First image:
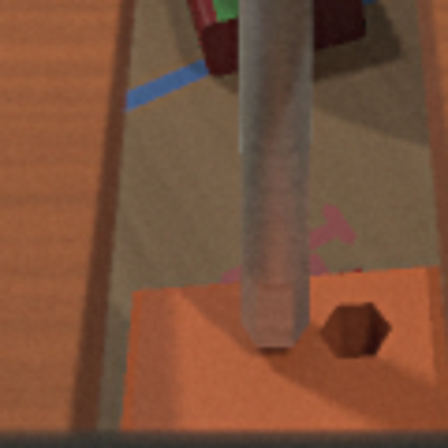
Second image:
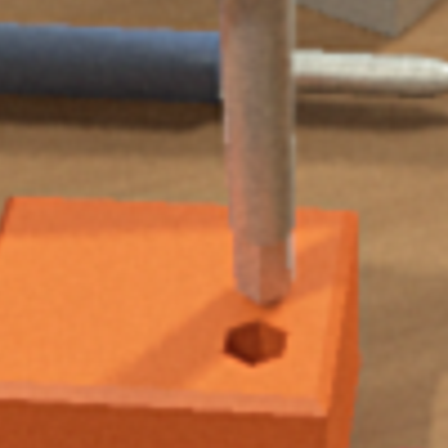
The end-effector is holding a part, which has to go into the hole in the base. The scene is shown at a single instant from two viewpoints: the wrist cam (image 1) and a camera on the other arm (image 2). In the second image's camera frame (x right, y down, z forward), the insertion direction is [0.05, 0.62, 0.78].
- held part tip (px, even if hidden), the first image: (275, 326)
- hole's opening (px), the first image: (355, 330)
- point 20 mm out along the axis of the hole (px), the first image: (336, 196)
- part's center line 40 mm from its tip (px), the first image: (275, 37)
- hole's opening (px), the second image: (255, 343)
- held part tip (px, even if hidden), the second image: (264, 282)
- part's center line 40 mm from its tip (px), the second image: (255, 12)
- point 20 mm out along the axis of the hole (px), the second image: (247, 204)
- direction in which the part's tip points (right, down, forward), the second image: [0.03, 0.53, 0.85]
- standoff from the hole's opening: 1.6 mm
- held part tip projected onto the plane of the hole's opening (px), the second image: (265, 292)
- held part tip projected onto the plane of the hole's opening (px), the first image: (277, 336)
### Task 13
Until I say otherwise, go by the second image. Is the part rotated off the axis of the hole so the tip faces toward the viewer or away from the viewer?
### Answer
away
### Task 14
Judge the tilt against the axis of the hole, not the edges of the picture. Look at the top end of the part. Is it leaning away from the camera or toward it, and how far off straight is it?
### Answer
Toward the camera, 7 degrees
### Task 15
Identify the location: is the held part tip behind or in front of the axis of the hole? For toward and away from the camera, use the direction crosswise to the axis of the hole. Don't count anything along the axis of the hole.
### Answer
behind
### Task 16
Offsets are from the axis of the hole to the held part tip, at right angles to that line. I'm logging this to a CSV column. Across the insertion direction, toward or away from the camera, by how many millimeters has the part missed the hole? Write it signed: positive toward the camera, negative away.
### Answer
-8.7
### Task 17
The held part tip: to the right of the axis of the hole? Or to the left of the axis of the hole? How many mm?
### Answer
right, 1.4 mm
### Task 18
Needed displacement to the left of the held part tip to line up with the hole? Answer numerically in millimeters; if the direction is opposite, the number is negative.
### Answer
1.4
